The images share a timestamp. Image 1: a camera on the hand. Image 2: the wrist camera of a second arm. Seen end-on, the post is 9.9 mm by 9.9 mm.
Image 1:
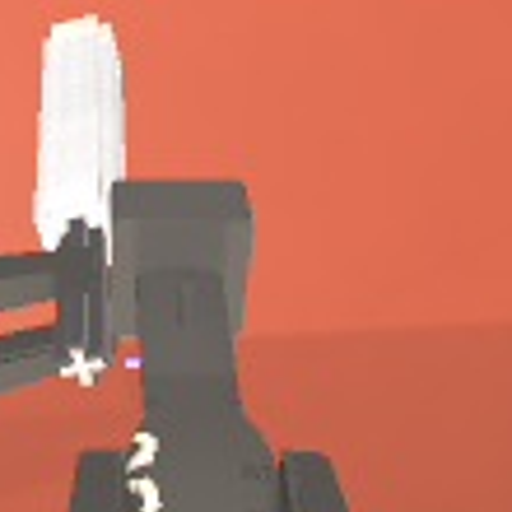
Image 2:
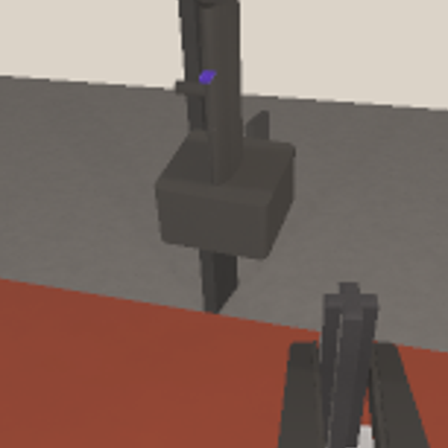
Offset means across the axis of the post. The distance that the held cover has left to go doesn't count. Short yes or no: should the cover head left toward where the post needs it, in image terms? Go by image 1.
Yes
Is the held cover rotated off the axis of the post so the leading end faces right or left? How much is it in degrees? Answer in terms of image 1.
0°
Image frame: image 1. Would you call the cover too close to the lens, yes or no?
Yes
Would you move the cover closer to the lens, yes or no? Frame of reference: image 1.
No
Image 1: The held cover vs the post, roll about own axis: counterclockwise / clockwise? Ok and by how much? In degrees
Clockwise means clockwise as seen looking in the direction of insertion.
16° clockwise
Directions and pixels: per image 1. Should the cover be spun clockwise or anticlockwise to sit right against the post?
anticlockwise
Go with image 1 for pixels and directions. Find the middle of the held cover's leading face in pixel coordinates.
(174, 237)
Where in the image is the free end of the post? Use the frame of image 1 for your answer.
(82, 368)
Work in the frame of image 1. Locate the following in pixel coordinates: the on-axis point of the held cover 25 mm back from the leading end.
(183, 325)
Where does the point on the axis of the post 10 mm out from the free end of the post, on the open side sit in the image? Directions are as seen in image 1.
(82, 402)
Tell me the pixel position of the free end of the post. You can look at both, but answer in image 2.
(351, 296)
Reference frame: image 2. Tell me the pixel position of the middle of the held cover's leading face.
(229, 219)
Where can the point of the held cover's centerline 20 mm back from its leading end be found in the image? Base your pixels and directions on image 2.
(225, 130)
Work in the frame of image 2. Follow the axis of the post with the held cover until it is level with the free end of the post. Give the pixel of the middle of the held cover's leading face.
(229, 222)
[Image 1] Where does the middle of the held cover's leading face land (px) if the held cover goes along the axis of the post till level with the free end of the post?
(174, 235)
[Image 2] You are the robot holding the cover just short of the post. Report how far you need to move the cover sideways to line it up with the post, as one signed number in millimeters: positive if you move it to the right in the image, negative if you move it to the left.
+24 mm
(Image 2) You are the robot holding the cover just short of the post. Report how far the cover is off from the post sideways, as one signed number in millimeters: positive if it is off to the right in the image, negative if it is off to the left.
-24 mm
